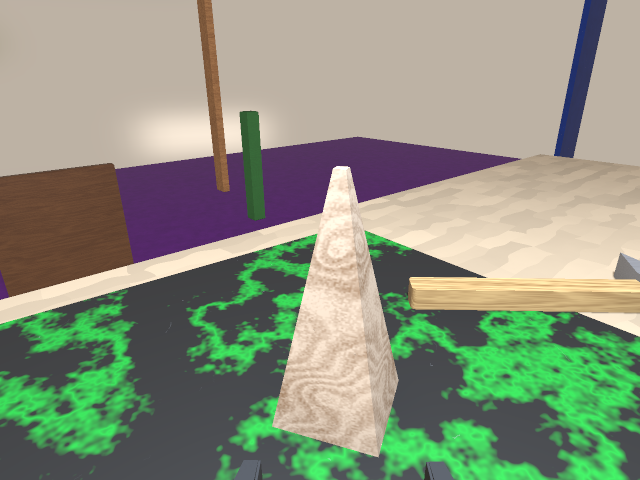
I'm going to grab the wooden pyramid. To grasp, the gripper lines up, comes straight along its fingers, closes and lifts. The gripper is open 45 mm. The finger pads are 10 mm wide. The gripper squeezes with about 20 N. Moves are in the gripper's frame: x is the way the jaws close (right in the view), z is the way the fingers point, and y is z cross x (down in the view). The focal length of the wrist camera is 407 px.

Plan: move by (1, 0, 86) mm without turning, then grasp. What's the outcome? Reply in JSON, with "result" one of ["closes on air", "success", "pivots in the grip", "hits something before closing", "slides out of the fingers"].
{"result": "slides out of the fingers"}

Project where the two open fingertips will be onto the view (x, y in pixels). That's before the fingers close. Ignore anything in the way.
(291, 310) and (386, 310)

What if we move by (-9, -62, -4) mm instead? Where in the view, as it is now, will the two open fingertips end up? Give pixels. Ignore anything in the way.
(200, 281) and (412, 280)

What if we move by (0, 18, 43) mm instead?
(281, 408) and (396, 409)

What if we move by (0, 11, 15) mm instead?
(271, 455) and (411, 456)
